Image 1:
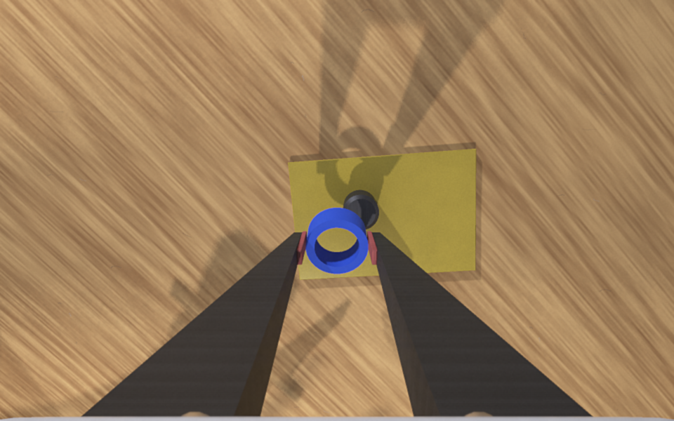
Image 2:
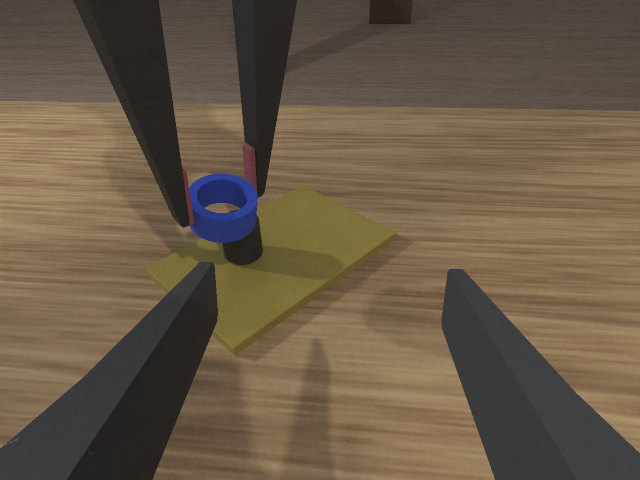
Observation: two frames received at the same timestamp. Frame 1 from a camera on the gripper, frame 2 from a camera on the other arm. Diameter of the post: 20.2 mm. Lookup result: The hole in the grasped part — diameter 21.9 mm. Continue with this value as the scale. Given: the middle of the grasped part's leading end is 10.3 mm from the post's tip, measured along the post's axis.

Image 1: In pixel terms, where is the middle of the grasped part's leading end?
(336, 233)

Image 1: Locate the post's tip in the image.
(360, 213)

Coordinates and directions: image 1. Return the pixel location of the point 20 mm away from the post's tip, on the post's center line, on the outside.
(362, 221)

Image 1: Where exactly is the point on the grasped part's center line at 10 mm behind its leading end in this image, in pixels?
(337, 243)

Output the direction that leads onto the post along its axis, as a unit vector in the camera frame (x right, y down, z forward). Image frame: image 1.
[0.04, -0.19, 0.98]

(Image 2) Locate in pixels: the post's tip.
(238, 218)

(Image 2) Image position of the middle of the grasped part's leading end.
(222, 219)

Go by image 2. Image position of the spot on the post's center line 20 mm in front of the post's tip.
(232, 183)

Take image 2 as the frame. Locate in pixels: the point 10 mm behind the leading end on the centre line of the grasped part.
(222, 202)

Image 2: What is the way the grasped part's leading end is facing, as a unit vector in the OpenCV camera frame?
[-0.15, 0.68, 0.71]

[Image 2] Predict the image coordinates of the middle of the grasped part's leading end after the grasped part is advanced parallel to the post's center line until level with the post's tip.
(225, 237)

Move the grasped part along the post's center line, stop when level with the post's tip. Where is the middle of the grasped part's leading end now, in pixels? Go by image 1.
(337, 229)

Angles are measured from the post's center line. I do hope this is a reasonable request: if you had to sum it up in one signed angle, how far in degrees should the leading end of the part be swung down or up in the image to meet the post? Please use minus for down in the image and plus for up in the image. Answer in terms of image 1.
-13.3°

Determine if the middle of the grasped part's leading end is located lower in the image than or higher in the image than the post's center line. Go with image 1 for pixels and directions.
Lower

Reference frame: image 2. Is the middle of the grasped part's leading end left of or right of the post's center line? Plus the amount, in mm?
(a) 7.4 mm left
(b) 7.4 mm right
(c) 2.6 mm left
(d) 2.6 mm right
a

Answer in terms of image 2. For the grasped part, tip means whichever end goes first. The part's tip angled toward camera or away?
away

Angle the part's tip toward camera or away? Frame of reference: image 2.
toward
